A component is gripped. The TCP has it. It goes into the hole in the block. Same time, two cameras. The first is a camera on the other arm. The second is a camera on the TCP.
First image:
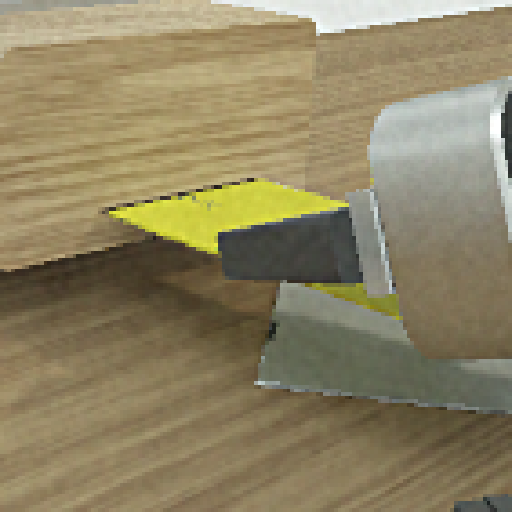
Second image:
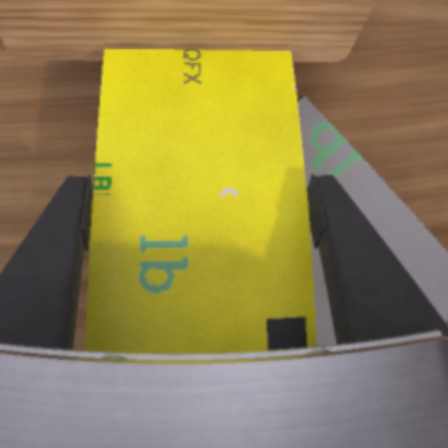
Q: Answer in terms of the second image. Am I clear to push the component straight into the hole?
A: Yes. It's lined up and straight, so slide it straight in.
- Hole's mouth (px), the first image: [182, 194]
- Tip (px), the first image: [187, 196]
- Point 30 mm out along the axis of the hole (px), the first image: [273, 223]
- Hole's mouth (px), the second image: [198, 44]
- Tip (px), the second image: [198, 50]
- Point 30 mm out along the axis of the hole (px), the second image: [200, 140]
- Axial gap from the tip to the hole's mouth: 2 mm
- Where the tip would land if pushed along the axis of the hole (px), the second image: [198, 44]
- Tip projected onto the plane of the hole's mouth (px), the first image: [182, 194]
